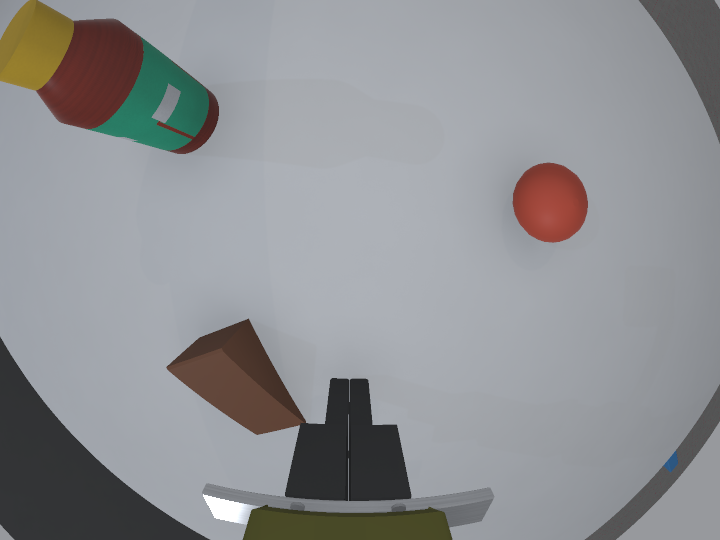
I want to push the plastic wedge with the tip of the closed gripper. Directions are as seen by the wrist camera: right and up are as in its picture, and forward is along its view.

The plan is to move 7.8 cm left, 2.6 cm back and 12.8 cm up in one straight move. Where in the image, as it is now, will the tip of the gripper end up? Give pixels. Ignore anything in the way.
(210, 169)

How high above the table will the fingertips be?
1.2 cm

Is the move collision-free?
Yes.
